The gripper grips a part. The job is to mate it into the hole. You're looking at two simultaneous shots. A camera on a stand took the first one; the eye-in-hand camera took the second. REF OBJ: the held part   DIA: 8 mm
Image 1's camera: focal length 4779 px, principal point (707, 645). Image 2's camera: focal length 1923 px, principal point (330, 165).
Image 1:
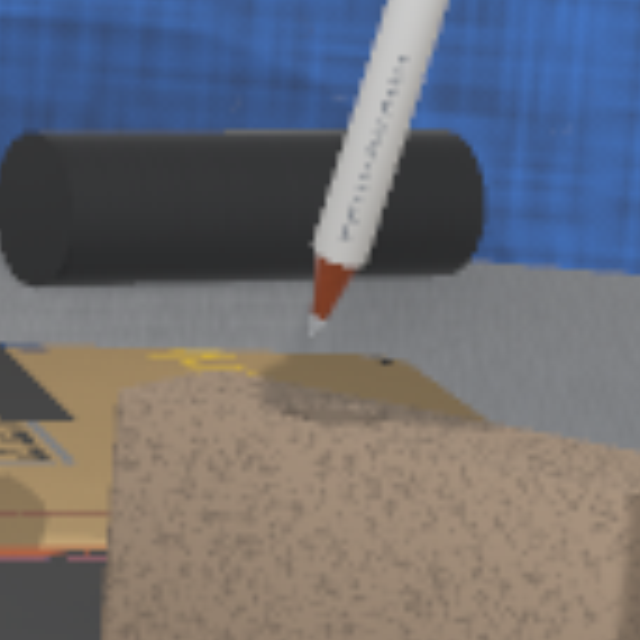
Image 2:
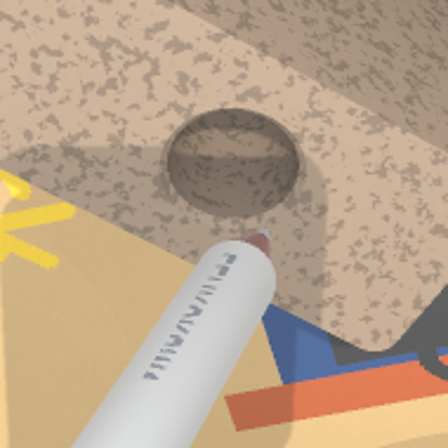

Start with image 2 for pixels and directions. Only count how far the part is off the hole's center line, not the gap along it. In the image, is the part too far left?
No
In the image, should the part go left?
Yes
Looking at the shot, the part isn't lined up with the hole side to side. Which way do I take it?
Left
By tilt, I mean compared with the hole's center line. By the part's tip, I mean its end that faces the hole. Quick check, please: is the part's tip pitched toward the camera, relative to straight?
No
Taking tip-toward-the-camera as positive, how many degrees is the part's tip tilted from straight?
-17 degrees
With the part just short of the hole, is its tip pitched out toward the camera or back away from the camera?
Back away from the camera
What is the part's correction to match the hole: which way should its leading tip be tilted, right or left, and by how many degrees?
Left, 11 degrees
